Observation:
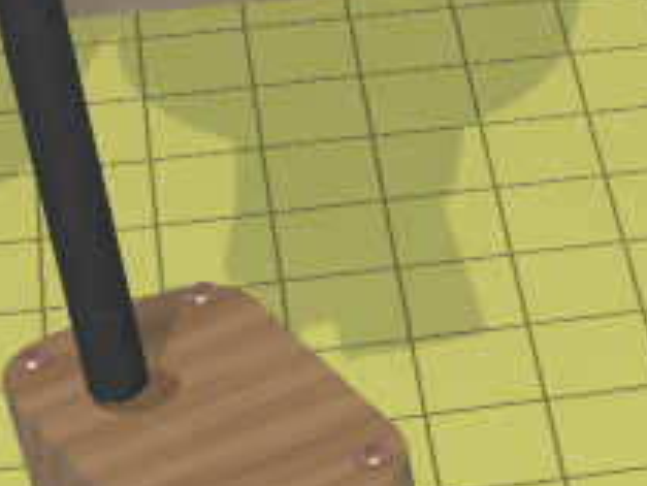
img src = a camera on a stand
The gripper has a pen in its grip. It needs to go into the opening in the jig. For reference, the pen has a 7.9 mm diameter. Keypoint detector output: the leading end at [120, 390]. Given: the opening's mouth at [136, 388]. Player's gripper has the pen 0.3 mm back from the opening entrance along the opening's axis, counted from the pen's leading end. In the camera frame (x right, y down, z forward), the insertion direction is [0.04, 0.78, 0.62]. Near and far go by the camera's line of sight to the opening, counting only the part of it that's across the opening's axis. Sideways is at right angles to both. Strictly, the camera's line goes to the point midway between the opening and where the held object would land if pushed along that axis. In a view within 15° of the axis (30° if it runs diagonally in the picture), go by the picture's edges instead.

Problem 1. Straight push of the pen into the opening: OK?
Not yet. Move the pen 2 mm right. Then guide it straight in.
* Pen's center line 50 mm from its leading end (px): [35, 34]
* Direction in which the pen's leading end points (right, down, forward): [0.03, 0.81, 0.59]
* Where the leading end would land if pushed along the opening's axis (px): [120, 392]
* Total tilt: 2°
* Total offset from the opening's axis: 2 mm
